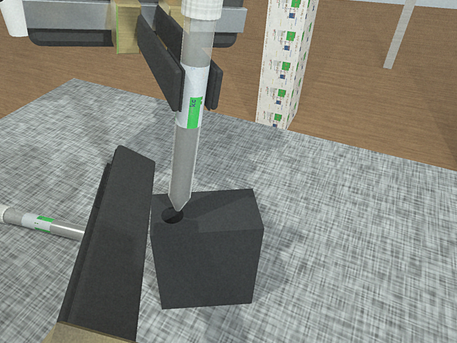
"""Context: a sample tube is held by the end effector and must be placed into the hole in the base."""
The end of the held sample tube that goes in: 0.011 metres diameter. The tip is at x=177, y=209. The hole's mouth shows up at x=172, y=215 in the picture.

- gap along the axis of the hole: 5 mm
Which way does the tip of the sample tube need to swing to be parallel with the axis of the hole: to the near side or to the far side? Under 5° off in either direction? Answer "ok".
ok
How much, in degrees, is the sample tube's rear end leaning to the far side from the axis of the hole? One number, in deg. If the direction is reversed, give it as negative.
2
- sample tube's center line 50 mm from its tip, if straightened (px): x=171, y=126
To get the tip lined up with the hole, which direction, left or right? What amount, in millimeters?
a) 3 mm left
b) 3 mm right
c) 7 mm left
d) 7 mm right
a
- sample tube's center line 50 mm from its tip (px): x=187, y=123
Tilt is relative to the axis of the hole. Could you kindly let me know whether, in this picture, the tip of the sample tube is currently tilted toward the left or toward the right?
The tip is tilted toward the left.
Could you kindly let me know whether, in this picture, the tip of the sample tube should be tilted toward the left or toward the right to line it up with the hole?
The tip should be tilted toward the right.
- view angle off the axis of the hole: 42°
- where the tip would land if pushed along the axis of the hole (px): x=178, y=216
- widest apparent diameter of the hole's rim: 23 px
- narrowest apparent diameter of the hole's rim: 17 px
